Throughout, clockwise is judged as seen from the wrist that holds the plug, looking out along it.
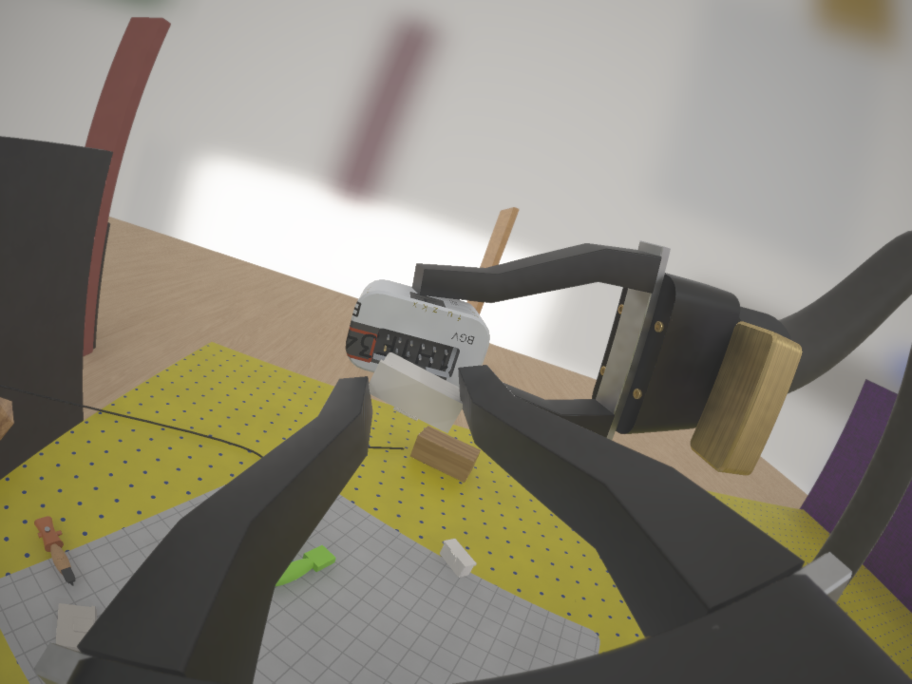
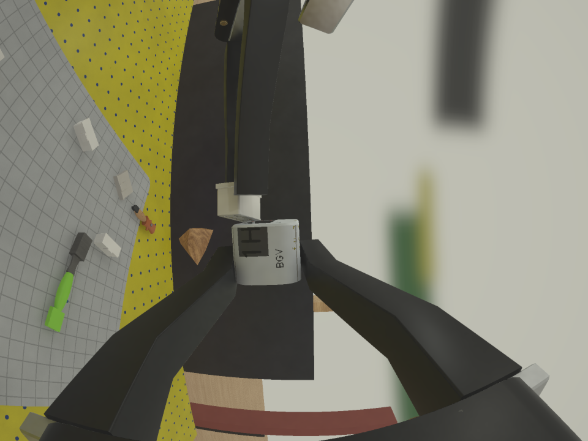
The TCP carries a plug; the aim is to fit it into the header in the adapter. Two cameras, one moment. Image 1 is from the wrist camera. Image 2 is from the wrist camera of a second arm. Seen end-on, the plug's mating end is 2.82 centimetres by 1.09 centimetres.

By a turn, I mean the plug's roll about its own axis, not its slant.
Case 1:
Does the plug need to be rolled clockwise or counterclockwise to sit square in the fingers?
Counterclockwise

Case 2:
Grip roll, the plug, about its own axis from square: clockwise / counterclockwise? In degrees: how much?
Clockwise, 32 deg
